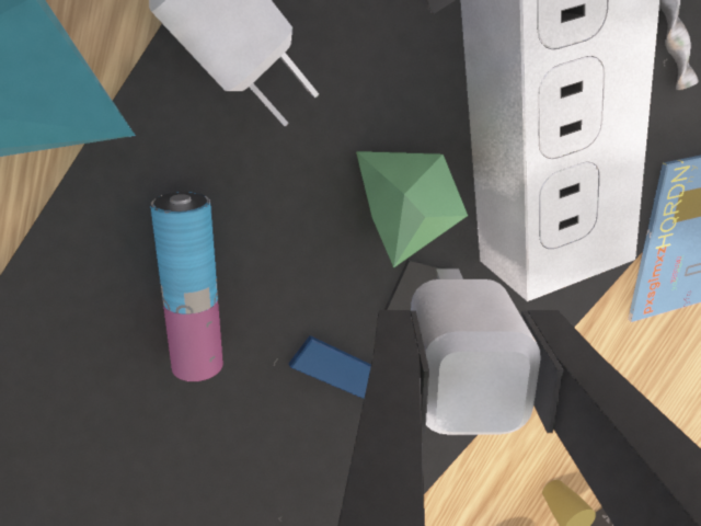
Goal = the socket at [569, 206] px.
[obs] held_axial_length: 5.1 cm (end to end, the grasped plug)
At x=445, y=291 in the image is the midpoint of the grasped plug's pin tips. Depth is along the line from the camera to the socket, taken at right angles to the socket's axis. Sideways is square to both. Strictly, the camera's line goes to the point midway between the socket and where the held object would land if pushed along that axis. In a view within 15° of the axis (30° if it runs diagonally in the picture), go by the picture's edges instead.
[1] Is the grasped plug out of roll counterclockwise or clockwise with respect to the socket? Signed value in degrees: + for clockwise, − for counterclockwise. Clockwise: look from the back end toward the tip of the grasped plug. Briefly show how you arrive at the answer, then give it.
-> Across its tip, its midline runs from x=434, y=291 to x=456, y=291
Matched to the socket, that would run from x=435, y=293 to x=456, y=289
So it's rolled about 12° clockwise
=> 12

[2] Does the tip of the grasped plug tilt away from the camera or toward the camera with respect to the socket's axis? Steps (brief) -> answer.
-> Tip at x=445, y=291
50 mm back along its center line: x=481, y=391
If it were straight, that would be at x=552, y=402
The difference has a component of 50.5 px toward the camera
At about 3.1 px/mm, that's 50.5 / 3.1 = 16.3 mm
Its back end leans asin(16.3 / 50) = 19° that way, so its tip points away from the camera
=> away

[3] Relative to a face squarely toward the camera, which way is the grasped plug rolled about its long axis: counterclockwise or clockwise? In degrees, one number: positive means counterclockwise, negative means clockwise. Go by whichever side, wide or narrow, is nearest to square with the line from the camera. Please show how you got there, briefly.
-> Across its tip, its midline runs from x=434, y=291 to x=456, y=291
Square to the camera, that would run from x=435, y=295 to x=456, y=287
So it's rolled about 21° clockwise
=> -21

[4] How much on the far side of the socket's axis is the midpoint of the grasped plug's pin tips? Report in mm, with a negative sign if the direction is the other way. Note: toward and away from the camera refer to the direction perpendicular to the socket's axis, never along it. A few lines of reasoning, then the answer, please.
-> Tip at x=445, y=291, socket at x=569, y=206
Gap along the axis ≈ 27.8 mm
Pushed straight in, it lands at x=406, y=250
Its miss has a component of 100.8 px toward the camera
Scale that way ≈ 2.25 px/mm
Offset = 100.8 / 2.25 = 44.8 mm
=> -44.8
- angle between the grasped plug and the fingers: 0°
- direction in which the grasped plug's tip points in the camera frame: [0.00, -0.39, 0.92]
